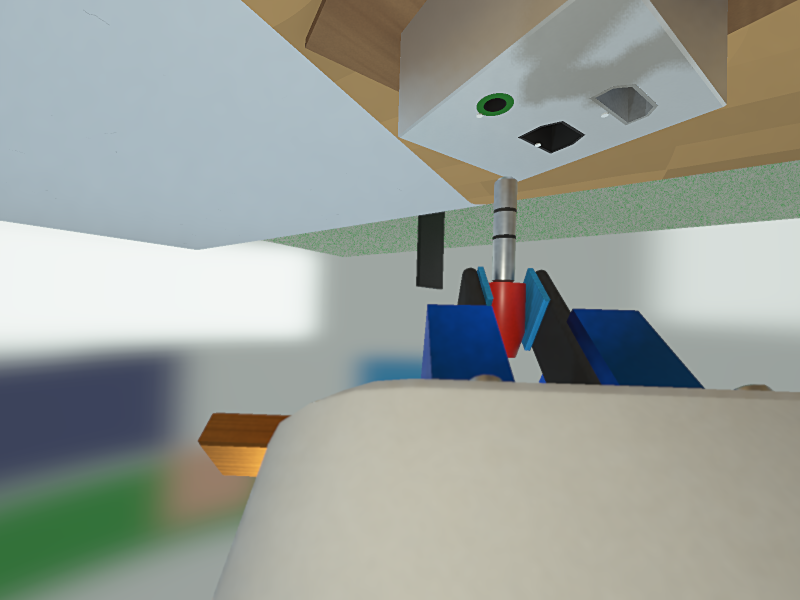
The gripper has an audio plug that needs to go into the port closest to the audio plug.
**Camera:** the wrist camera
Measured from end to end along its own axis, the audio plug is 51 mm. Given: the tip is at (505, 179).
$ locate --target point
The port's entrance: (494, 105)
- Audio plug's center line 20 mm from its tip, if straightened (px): (504, 248)
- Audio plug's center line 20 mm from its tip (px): (504, 248)
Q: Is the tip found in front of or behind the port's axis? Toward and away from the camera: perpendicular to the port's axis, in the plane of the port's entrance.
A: In front
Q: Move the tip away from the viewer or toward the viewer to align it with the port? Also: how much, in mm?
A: 4 mm away
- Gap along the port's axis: 25 mm
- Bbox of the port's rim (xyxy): [483, 97, 506, 111]
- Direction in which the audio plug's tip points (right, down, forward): [0.03, -1.00, 0.02]
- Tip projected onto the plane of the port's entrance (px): (507, 94)
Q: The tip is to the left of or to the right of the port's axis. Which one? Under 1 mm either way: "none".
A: Right
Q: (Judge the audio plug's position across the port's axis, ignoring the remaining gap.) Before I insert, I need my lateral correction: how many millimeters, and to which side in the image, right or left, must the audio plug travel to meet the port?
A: 4 mm, left
